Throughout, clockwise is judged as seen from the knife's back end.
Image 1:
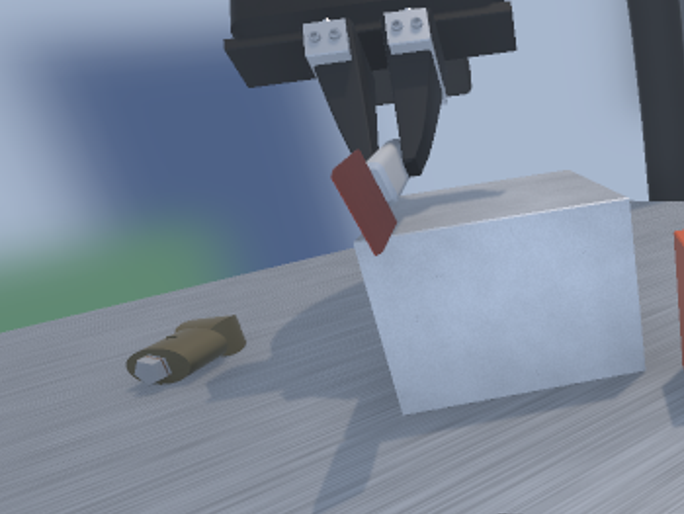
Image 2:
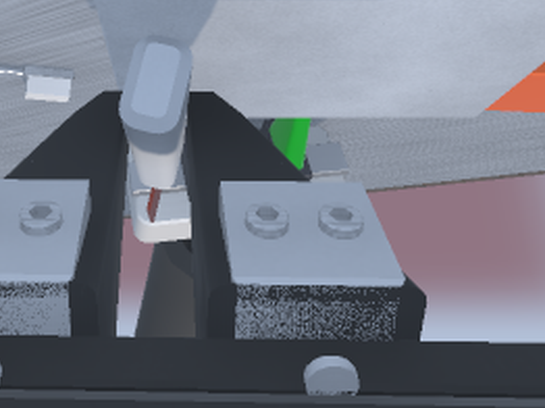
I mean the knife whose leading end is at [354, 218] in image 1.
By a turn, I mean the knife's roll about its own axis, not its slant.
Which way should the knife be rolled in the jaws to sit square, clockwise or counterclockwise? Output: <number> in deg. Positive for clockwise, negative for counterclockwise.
-14
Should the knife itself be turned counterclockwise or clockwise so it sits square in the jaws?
Counterclockwise
